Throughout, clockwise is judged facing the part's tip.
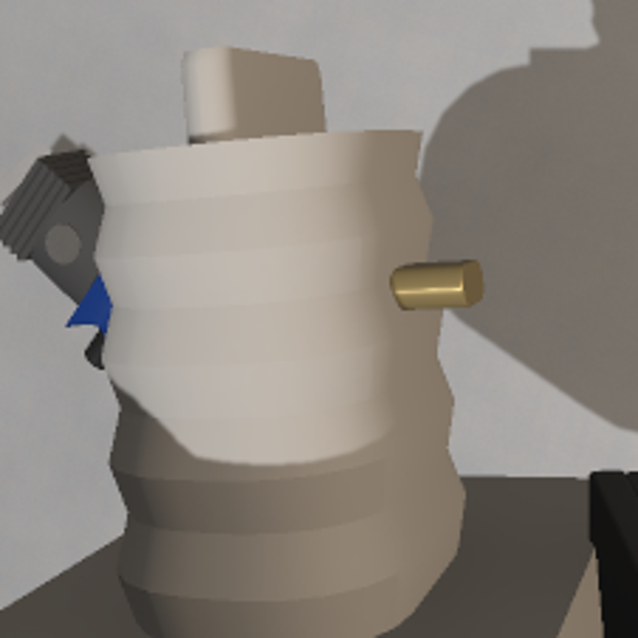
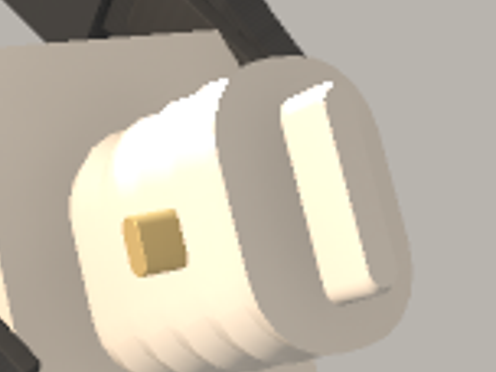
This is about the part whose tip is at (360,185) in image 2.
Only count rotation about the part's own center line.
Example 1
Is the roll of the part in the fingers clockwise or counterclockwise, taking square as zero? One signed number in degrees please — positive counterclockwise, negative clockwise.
-24
